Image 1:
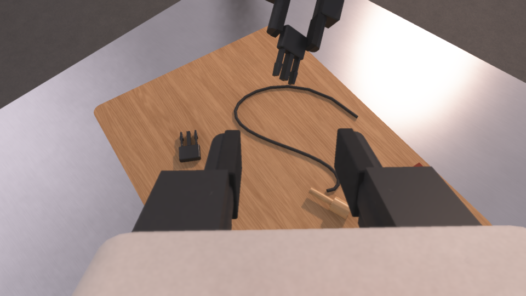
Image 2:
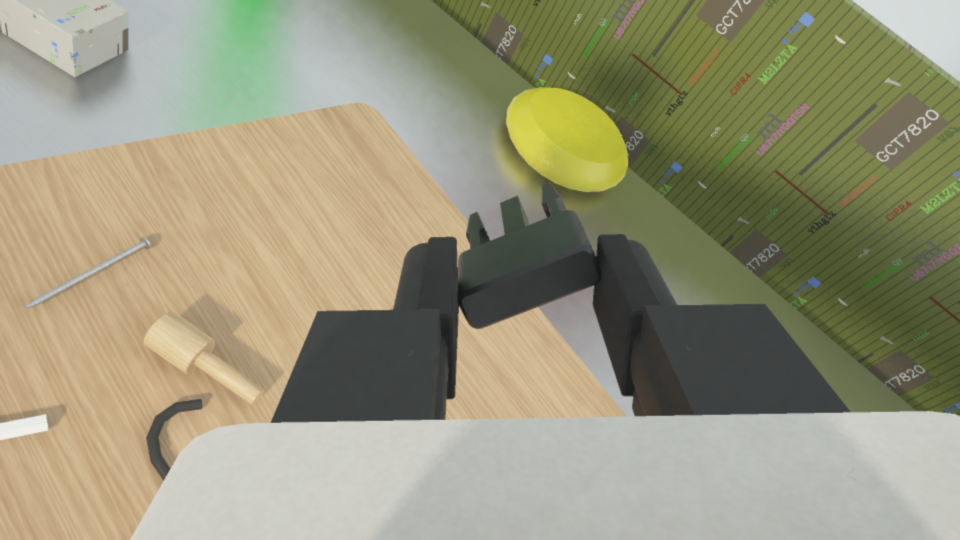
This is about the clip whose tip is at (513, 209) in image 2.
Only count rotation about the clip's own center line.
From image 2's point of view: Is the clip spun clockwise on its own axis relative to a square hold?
no
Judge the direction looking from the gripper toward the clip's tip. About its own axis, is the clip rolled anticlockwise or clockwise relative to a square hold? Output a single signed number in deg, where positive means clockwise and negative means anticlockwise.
-22.6
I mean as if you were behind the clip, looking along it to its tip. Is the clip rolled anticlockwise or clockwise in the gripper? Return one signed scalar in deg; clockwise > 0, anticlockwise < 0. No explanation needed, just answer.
-22.6
